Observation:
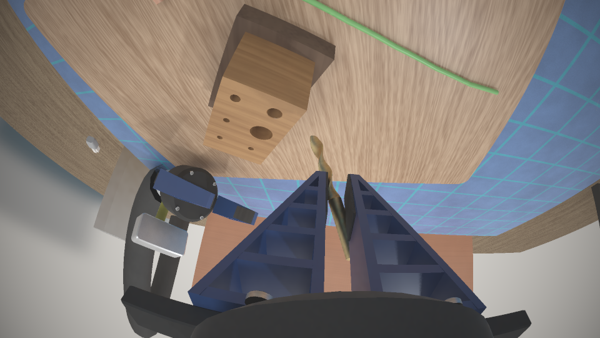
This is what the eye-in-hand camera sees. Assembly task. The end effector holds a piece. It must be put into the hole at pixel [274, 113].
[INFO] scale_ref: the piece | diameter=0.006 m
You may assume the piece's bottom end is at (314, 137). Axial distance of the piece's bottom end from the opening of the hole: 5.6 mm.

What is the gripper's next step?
Swing the piece's rear end 21° left and 6° away from the camera, pivoting on its leading end. Shift the piece 21.8 mm left and 6.0 mm toward the camera. Then slide it straight in.
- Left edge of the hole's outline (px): (266, 112)
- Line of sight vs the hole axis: 53°
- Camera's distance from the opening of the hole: 12.9 cm
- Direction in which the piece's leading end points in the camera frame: [-0.24, -0.85, 0.47]
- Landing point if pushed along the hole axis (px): (315, 128)
